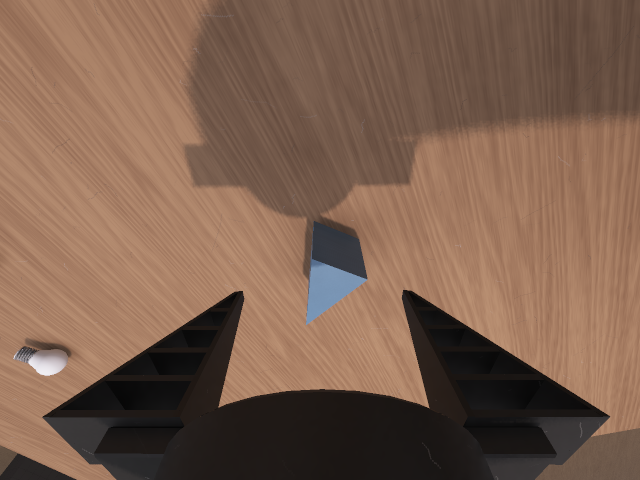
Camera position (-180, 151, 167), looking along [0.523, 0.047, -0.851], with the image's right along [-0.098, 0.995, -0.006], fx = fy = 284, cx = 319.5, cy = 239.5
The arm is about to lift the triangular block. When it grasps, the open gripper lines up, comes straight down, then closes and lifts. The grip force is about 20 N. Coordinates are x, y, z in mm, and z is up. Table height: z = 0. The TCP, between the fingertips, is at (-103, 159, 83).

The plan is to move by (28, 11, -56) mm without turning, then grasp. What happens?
It's held firmly, and lifts cleanly.
